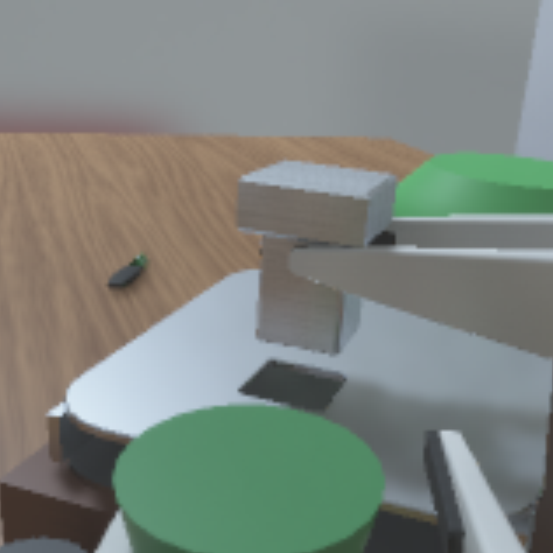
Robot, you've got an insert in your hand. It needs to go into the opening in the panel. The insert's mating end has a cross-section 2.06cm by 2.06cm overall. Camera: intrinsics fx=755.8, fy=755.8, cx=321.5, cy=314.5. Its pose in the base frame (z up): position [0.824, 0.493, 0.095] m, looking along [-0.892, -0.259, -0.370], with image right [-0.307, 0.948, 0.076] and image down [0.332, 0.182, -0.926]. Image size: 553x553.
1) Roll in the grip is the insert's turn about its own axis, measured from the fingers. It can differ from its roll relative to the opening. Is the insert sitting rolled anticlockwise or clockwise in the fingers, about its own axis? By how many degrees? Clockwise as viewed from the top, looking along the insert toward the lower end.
clockwise, 2°

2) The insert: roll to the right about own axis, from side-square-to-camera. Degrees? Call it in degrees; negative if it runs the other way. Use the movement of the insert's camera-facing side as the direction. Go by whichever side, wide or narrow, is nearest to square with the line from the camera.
-16

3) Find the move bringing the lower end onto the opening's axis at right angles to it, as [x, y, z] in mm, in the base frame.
[4.4, -1.3, 0.0]

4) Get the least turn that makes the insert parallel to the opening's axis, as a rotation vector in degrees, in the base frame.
[0, 2, 0]

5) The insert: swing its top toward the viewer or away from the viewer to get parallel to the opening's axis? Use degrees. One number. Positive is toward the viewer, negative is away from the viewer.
1

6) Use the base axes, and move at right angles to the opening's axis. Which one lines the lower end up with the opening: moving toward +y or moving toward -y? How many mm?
-y, 1 mm

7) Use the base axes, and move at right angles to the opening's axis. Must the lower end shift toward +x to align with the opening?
yes

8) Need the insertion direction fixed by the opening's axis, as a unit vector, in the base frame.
[0.00, 0.00, -1.00]

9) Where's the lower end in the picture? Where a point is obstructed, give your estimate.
(309, 333)

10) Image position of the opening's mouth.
(294, 383)

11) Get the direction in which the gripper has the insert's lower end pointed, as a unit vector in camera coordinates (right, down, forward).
[-0.08, 0.93, 0.35]

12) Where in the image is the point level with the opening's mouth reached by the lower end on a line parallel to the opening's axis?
(305, 377)

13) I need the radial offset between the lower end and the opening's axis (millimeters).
5 mm
